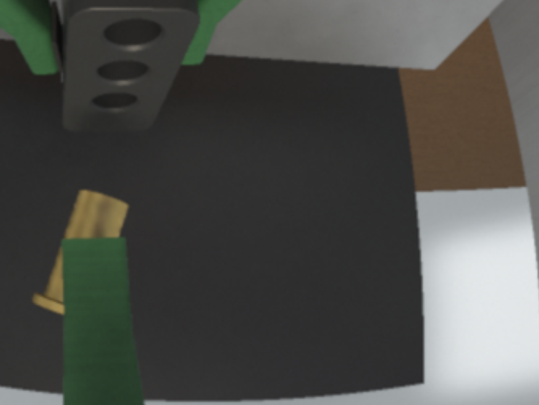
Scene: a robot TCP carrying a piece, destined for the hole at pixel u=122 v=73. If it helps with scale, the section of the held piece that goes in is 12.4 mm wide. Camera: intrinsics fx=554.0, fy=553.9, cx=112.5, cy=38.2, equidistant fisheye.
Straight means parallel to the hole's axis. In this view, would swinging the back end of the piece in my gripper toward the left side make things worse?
Yes
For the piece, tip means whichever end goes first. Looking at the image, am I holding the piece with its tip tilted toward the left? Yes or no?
No
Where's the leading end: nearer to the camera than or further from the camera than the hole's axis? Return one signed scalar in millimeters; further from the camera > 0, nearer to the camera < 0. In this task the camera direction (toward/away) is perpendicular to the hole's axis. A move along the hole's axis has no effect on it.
6.7
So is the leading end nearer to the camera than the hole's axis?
No
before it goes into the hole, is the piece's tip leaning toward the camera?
yes
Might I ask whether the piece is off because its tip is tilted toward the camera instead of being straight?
Yes
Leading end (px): (103, 198)
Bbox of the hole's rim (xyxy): [97, 62, 148, 83]
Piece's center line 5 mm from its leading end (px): (97, 218)
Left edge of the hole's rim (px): (97, 74)
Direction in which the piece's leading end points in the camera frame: [0.30, -0.86, 0.41]
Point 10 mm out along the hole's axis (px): (125, 110)
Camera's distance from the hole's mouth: 14.0 cm
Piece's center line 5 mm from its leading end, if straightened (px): (104, 218)
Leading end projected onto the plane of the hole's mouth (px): (98, 85)
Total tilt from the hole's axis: 21 degrees
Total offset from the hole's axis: 9.2 mm
